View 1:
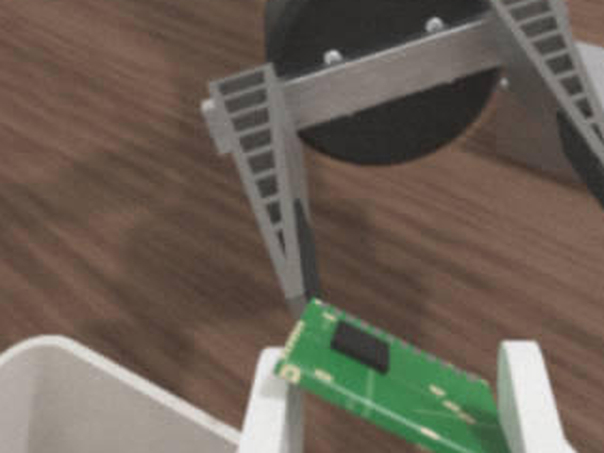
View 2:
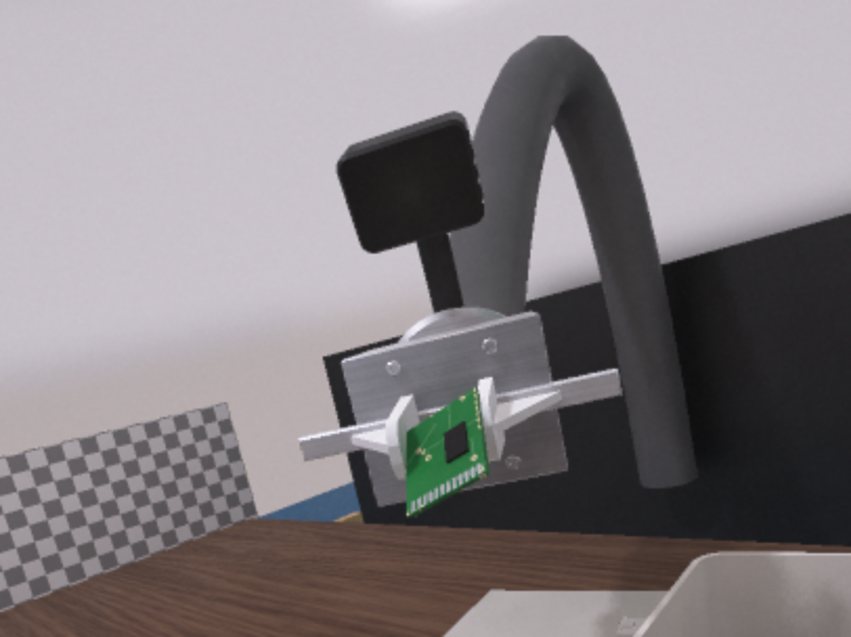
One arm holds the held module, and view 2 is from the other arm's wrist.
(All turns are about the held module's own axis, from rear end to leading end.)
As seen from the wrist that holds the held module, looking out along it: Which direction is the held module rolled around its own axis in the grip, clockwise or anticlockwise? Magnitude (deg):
26° clockwise
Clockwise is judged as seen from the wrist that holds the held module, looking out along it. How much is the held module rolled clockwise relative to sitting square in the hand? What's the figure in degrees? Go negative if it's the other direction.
26
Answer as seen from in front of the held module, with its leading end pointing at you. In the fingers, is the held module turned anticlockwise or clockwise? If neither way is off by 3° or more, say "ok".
Anticlockwise
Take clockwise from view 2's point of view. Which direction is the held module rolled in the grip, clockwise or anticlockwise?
Anticlockwise
